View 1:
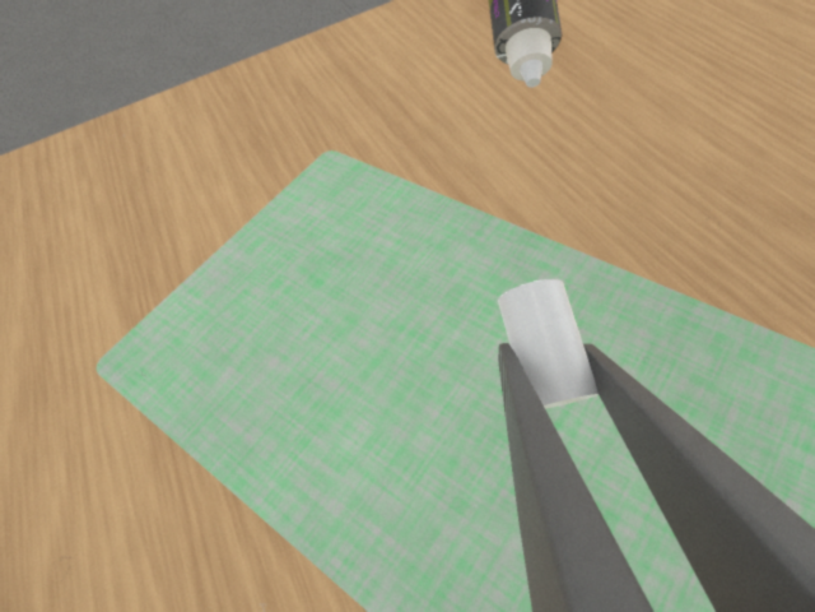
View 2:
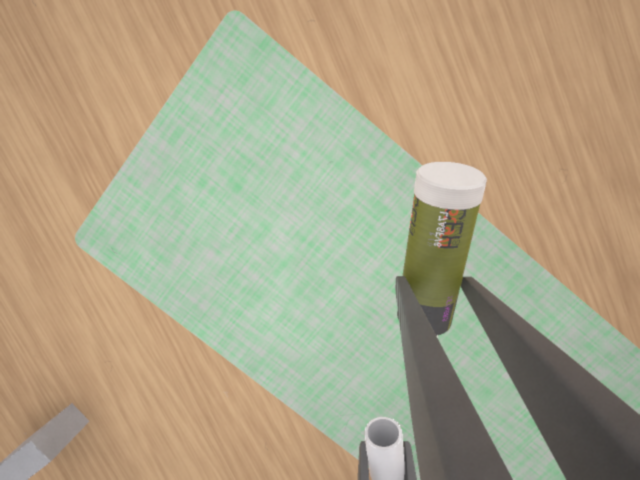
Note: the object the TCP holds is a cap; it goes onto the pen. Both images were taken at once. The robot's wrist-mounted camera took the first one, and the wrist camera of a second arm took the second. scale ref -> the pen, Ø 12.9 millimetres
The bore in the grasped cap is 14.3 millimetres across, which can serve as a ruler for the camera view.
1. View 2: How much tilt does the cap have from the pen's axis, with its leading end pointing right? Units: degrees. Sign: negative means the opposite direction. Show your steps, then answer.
Leading end at [383, 432]
20 mm back along its center line: [385, 459]
If it were straight, that would be at [379, 457]
The difference has a component of 6.9 px right
At about 2.16 px/mm, that's 6.9 / 2.16 = 3.2 mm
Its tail end leans asin(3.2 / 20) = 9° that way, so its leading end points left
So: -9
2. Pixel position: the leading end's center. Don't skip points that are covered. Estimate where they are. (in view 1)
[529, 291]
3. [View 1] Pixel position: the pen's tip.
[533, 82]
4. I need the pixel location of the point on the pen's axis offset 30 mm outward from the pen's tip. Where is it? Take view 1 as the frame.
[546, 179]
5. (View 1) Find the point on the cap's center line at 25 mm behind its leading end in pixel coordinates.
[558, 385]
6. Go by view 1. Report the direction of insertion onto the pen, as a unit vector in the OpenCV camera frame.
[-0.06, -0.97, 0.25]
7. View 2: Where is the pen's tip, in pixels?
[418, 343]
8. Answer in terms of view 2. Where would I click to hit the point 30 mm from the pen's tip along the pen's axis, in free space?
[409, 396]
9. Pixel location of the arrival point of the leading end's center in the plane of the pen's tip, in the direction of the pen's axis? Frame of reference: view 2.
[397, 337]
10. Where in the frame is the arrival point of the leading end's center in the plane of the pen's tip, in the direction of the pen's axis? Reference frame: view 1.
[505, 92]
